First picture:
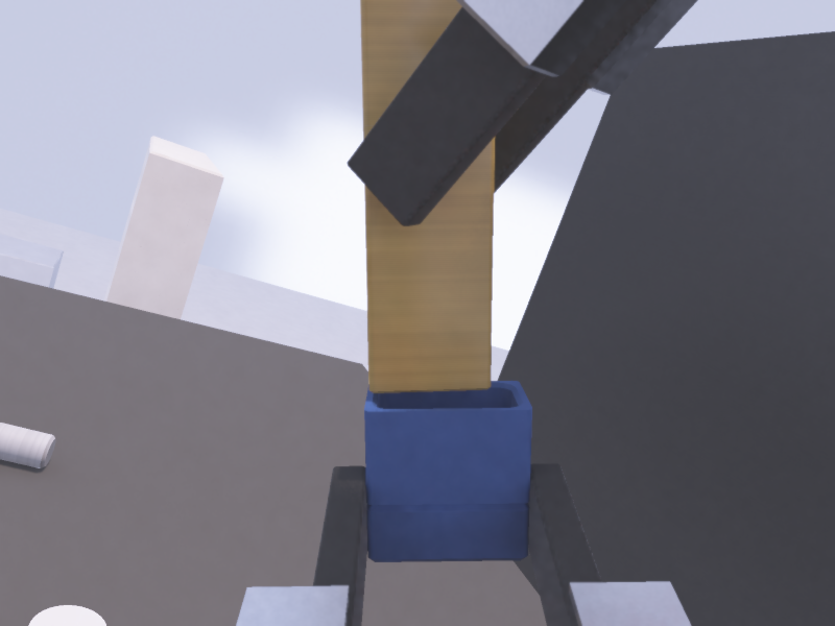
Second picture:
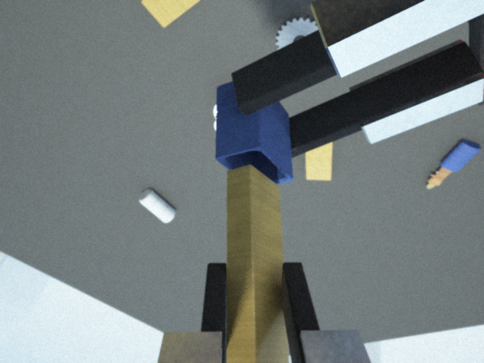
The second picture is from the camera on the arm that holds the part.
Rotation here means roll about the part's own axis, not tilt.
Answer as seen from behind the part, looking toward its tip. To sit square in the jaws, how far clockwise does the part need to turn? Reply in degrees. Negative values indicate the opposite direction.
32
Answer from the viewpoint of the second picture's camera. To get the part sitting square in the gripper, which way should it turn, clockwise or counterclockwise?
Clockwise
